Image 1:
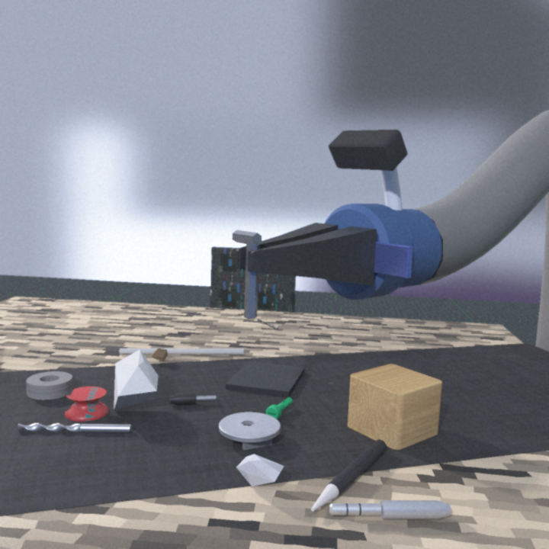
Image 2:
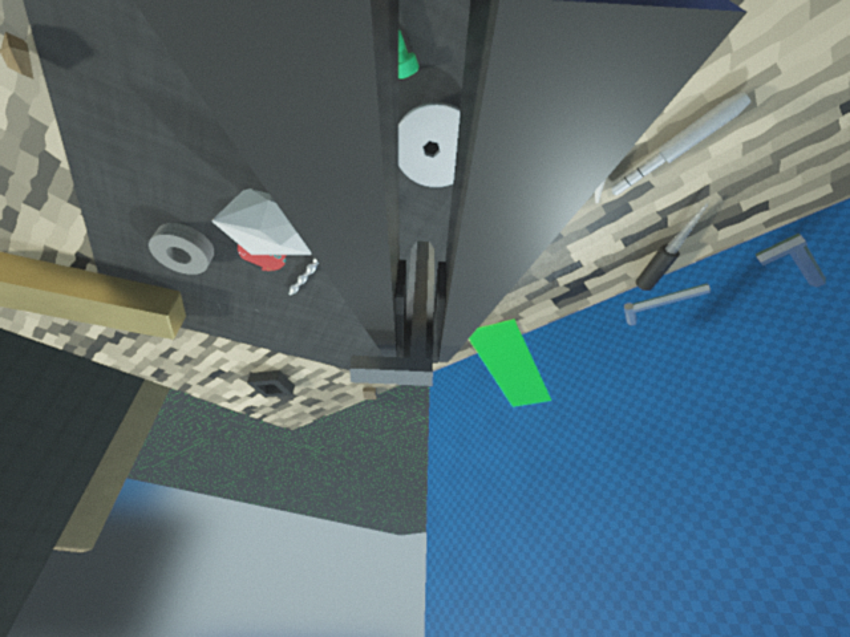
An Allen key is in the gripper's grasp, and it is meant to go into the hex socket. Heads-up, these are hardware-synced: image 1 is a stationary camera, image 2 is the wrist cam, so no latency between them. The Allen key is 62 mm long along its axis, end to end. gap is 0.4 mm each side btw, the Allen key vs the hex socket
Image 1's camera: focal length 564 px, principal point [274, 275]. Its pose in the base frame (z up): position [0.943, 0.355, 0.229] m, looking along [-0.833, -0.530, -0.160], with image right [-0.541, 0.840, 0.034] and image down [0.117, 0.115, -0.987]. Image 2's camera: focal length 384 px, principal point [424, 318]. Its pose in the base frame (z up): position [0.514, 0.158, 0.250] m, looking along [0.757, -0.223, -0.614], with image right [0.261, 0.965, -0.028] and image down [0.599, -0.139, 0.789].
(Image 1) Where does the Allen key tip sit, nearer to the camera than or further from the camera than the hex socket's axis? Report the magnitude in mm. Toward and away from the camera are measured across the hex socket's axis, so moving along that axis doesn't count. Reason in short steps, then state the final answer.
Image 1: tip at [250, 317], hex socket at [247, 423]
Image 2: tip at [422, 248], hex socket at [431, 149]
Let g be the gap along the axis, d the offset away from image 1's camera, and s the offset to the right in image 1
s ≈ -0.2 mm
In image 1 it looks 74.1 mm out along the axis: 0.91 g + 0.41 d = 74.1
In image 2 it looks -2.1 mm across the axis (right is positive): -0.78 d + 0.63 s = -2.1
Solving: g = 80.3 mm, d = 2.5 mm
=> Further, 2.5 mm
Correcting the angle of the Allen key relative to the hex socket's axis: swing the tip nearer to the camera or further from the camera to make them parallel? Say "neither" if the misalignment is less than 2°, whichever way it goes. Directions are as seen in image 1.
neither
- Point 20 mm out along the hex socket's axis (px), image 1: [248, 397]
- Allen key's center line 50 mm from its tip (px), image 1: [252, 249]
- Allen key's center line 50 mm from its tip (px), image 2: [418, 351]
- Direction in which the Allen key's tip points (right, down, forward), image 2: [0.03, -0.78, 0.62]
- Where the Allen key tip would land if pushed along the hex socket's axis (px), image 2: [427, 146]
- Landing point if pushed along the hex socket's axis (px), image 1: [247, 421]
